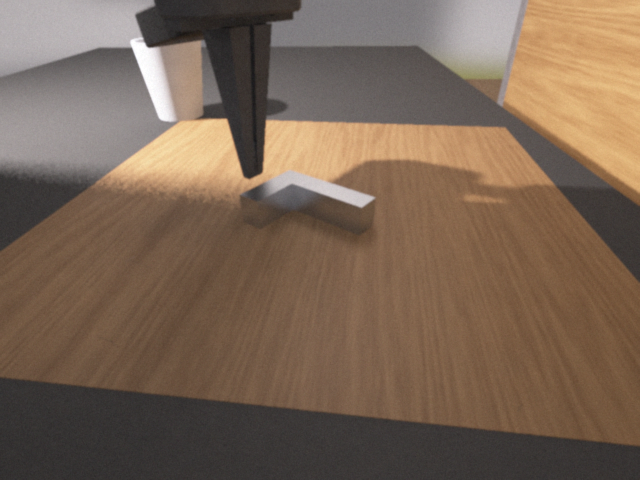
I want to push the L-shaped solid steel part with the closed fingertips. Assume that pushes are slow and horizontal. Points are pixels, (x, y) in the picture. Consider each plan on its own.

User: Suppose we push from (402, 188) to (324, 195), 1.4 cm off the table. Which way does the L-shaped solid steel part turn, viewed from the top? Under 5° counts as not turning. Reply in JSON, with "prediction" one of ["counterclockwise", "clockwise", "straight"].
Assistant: {"prediction": "clockwise"}

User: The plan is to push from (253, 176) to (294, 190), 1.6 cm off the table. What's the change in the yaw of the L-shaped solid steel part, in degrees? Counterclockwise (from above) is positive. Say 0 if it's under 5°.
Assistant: 0

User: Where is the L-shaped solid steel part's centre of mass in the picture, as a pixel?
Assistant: (305, 201)

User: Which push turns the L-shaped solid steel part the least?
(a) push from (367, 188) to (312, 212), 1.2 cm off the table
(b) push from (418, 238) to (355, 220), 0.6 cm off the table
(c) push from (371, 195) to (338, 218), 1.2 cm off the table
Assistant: (b)

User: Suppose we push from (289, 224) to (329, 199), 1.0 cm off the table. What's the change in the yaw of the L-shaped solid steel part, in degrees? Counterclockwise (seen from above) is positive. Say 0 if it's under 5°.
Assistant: 24

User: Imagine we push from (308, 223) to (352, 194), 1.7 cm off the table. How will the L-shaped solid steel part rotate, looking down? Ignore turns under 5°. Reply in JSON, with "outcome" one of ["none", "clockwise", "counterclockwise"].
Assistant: {"outcome": "counterclockwise"}
